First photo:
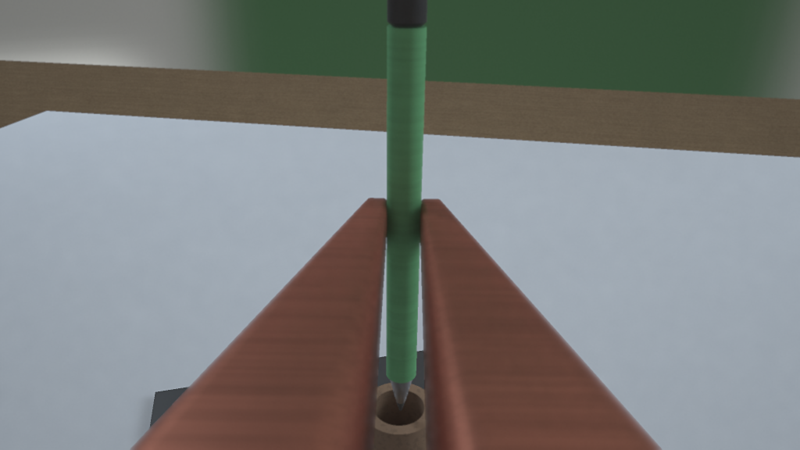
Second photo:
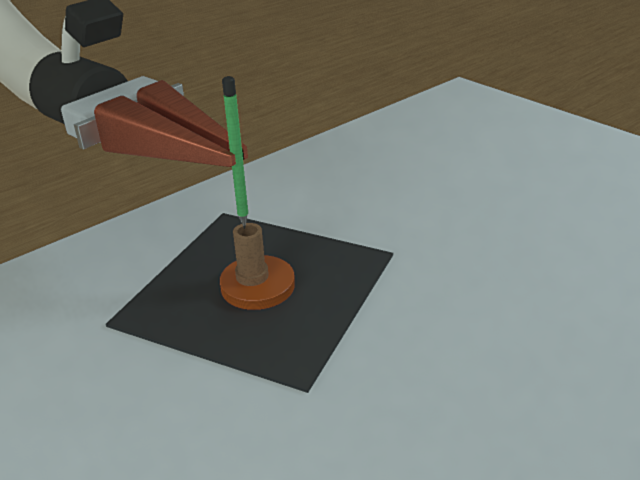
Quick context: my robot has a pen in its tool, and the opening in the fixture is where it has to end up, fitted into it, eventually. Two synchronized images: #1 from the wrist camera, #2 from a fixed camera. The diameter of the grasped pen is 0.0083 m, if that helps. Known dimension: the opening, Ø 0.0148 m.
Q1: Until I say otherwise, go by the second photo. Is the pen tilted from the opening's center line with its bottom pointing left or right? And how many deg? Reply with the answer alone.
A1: 0°

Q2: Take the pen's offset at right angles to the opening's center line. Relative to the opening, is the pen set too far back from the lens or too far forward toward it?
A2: Too far back from the lens, 1.5 mm.

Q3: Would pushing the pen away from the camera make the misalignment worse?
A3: Yes
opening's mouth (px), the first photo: (399, 406)
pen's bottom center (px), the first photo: (400, 409)
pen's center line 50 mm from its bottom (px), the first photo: (403, 256)
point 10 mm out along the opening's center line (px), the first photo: (399, 379)
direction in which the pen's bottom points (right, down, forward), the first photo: [-0.01, 0.90, 0.44]
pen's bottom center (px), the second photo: (244, 228)
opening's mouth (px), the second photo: (247, 230)
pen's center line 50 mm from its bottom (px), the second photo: (238, 169)
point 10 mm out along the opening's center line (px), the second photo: (246, 219)
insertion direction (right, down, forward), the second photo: [0.03, 0.82, 0.57]
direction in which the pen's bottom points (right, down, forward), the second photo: [0.03, 0.82, 0.57]
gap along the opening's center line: 1.2 mm
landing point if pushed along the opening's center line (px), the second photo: (244, 229)
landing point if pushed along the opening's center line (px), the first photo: (400, 412)
